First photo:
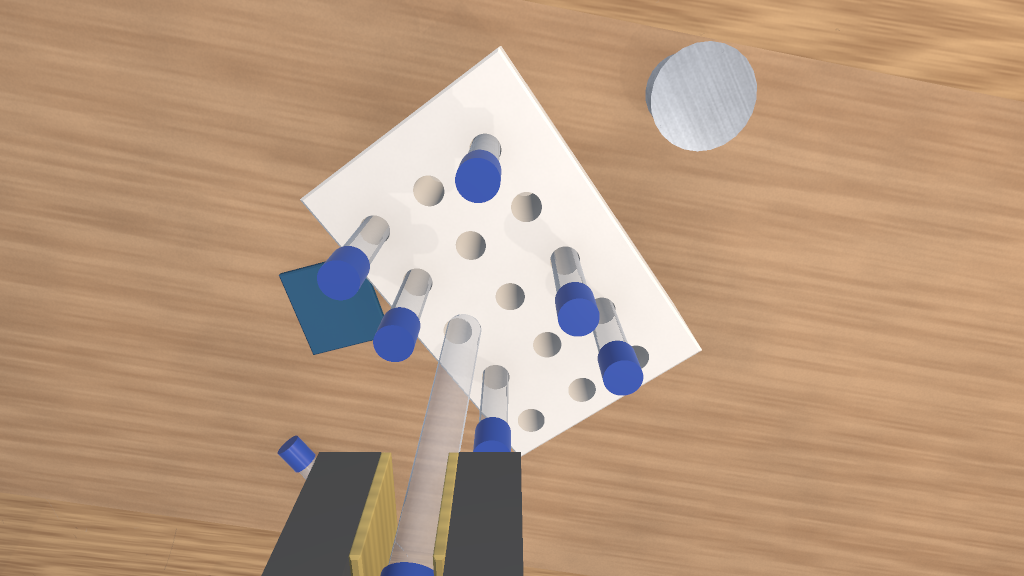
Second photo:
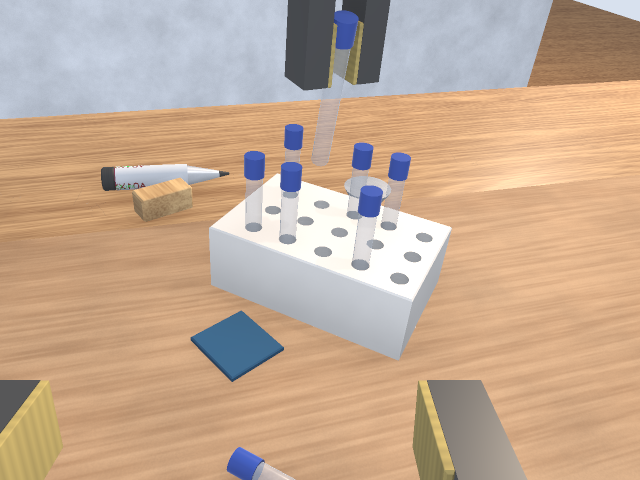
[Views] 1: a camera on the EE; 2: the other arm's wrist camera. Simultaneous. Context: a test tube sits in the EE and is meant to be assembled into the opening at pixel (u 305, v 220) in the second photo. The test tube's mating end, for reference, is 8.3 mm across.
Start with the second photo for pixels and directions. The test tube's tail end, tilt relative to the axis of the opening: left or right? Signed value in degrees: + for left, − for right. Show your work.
Leading end at (319, 161)
50 mm back along its center line: (335, 72)
If it were straight, that would be at (328, 57)
The difference has a component of 7.7 px right
At about 2.34 px/mm, that's 7.7 / 2.34 = 3.3 mm
Its tail end leans asin(3.3 / 50) = 4° that way, so its leading end points left
Answer: -4

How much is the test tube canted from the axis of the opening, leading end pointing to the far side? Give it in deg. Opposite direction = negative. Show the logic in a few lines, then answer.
If it were straight, the test tube would be seen about 63° from end-on
It's seen about 48° from end-on
Its tail end leans 63 - 48 = 15° to the near side, so its leading end points to the far side
Answer: 15

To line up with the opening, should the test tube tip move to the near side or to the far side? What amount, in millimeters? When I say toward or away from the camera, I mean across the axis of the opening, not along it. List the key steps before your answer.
The second photo: leading end at (319, 161), opening at (305, 220)
The first photo: leading end at (464, 326), opening at (470, 245)
Let g be the gap along the axis, d the offset away from the second photo's camera, and s the offset to the right in the second photo
s ≈ 4.6 mm
In the second photo it looks 29.7 mm out along the axis: 0.84 g + 0.54 d - 0.01 s = 29.7
In the first photo it looks 19.4 mm out along the axis: 0.31 g - 0.9 d + 0.3 s = 19.4
Solving: g = 39.5 mm, d = -6.4 mm
Answer: 6.4 mm to the far side
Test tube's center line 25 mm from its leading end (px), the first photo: (448, 402)
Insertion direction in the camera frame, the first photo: [0.00, -0.37, 0.93]
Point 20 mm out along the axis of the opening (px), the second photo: (308, 188)
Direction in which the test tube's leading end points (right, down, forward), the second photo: [-0.13, 0.64, 0.76]
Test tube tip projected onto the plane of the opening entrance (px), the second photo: (313, 228)
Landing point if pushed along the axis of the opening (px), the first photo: (474, 270)

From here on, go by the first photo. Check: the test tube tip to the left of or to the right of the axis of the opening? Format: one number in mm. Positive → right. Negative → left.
2.3

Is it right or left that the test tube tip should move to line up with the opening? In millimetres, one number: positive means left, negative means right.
2.3

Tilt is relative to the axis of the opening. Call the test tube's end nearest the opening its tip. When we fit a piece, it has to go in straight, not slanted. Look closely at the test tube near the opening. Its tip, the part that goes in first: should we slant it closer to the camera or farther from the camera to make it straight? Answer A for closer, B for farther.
B
